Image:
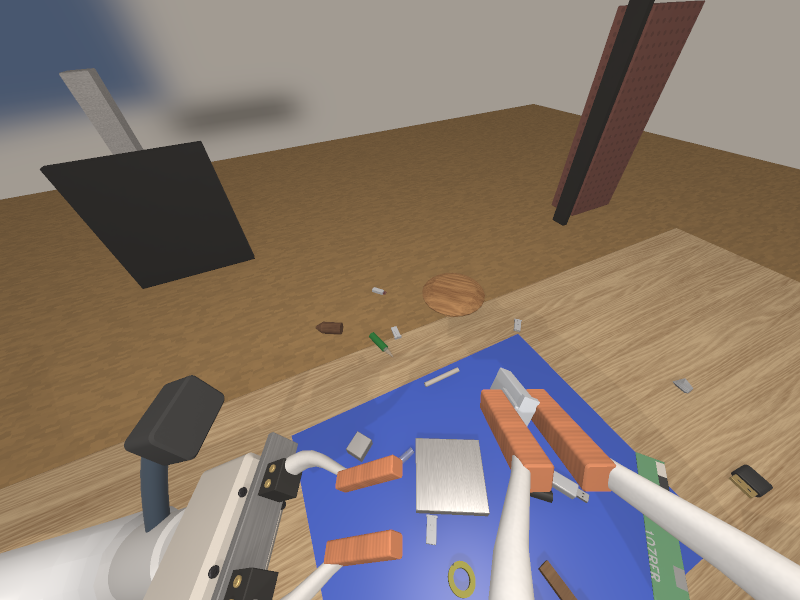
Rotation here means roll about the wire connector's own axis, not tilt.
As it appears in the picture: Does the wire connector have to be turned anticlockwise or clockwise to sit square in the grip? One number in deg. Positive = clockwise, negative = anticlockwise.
-21.6
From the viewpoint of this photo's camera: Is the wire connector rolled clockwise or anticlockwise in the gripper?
clockwise
